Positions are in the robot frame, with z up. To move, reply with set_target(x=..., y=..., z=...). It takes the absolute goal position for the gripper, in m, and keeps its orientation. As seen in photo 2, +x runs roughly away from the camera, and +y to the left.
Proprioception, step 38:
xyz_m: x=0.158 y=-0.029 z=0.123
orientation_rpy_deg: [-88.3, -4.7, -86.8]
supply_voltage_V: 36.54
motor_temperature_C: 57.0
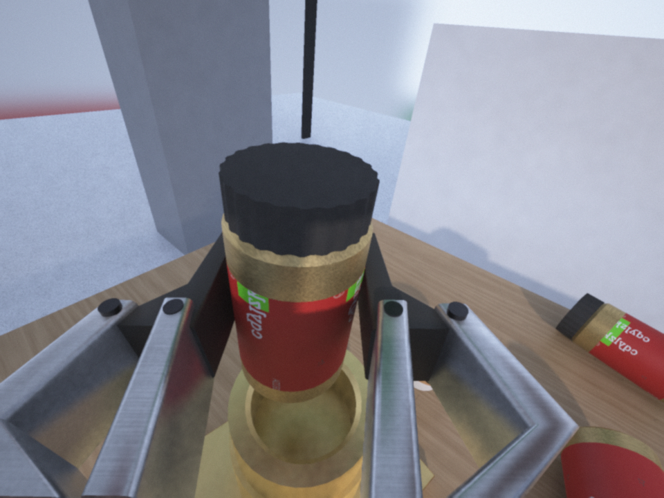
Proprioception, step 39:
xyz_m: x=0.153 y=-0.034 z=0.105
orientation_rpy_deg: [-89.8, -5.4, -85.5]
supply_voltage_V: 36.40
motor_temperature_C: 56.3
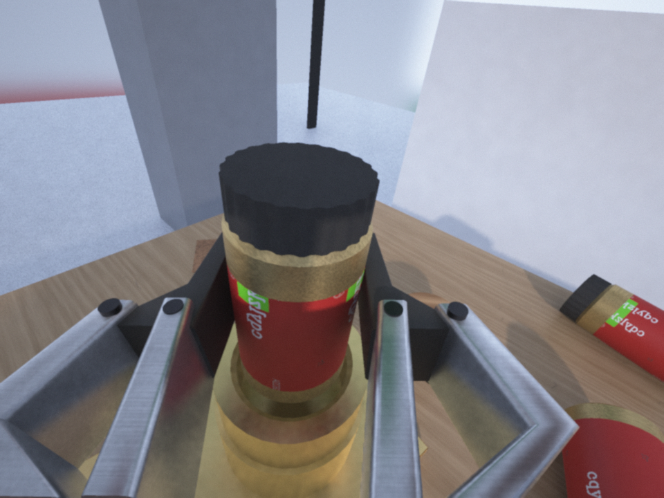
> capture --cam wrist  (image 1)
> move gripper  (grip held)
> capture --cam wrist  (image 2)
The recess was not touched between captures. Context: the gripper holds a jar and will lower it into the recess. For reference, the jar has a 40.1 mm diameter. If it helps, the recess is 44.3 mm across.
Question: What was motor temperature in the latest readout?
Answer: 56.3 C
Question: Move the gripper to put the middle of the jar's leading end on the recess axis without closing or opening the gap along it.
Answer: set_target(x=0.153, y=-0.034, z=0.105)
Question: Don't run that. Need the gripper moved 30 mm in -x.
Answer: set_target(x=0.123, y=-0.034, z=0.105)
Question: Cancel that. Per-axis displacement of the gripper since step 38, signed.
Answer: x=-0.005 y=-0.005 z=-0.018
